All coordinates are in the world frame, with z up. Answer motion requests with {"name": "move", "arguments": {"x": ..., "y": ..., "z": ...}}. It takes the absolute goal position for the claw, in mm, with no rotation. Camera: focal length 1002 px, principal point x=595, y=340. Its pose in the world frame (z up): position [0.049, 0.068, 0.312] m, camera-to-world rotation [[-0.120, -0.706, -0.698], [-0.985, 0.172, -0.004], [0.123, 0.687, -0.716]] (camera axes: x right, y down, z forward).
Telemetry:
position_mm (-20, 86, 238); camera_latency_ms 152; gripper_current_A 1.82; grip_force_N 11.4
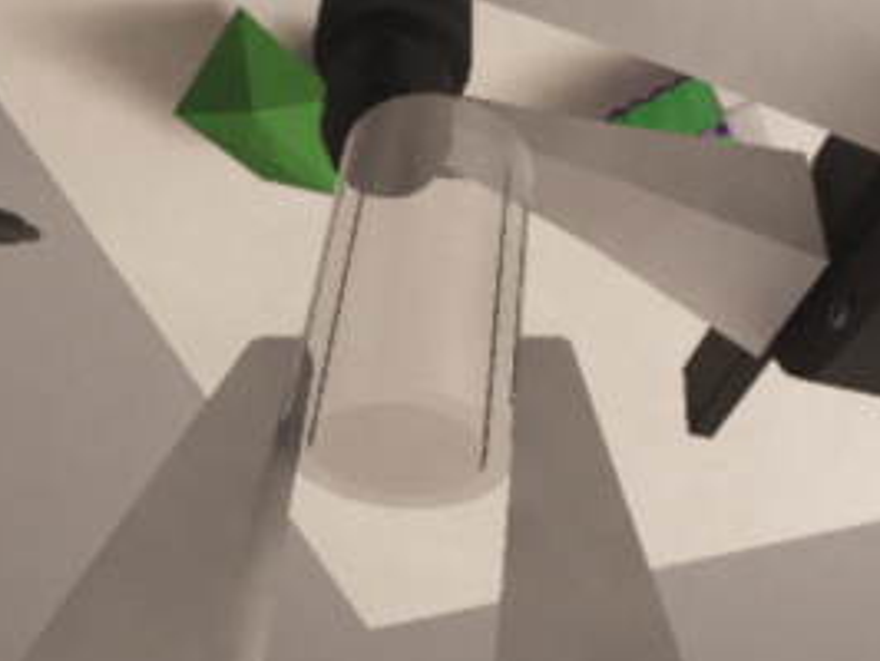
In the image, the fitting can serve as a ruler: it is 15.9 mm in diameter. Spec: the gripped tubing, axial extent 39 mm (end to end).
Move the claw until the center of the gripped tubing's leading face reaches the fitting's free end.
{"name": "move", "arguments": {"x": -20, "y": 93, "z": 235}}

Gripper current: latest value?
1.82 A
